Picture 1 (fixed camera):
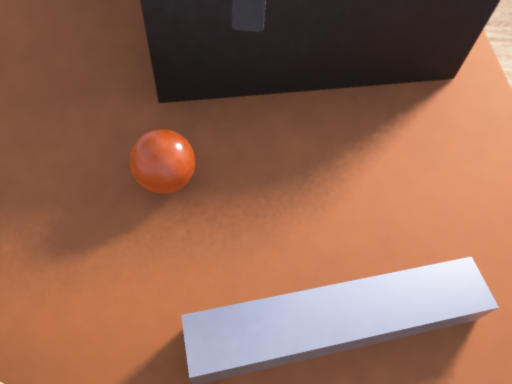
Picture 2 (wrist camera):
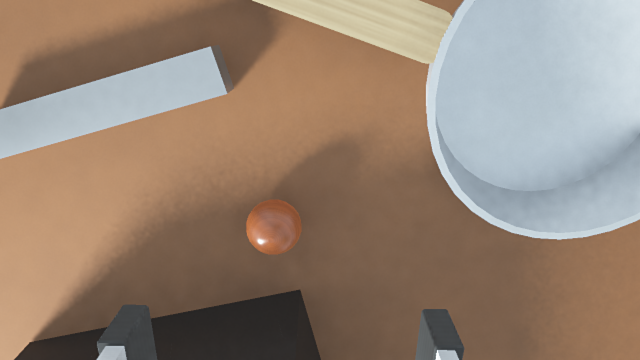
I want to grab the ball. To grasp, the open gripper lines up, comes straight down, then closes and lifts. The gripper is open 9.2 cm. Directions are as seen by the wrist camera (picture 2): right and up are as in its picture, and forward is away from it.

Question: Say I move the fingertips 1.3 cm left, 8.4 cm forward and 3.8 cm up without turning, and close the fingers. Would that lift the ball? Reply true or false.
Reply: true
